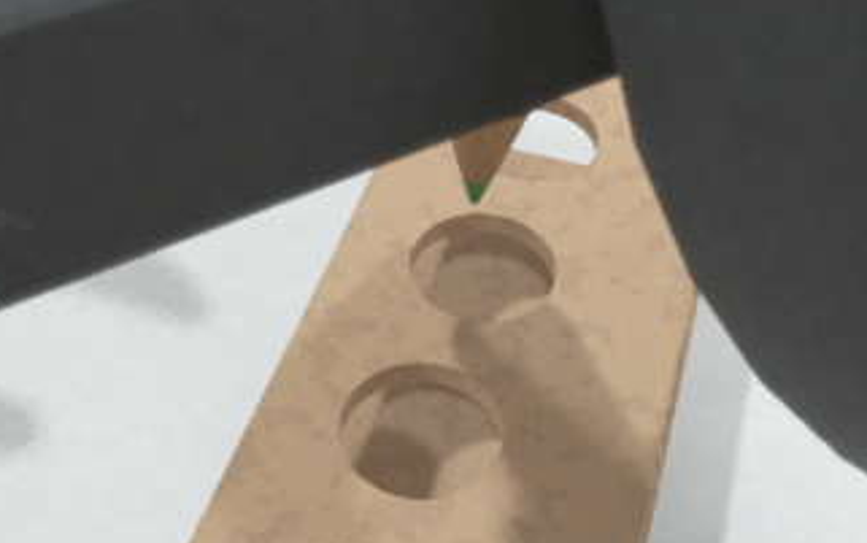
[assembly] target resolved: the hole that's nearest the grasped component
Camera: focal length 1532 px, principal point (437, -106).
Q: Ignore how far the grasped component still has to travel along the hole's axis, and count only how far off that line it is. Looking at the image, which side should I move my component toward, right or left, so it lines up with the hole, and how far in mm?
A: Right, 1.4 mm
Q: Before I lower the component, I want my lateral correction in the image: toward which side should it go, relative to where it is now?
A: The right.
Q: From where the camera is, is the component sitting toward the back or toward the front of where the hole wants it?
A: back
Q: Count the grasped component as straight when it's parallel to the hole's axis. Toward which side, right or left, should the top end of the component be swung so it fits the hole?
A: left
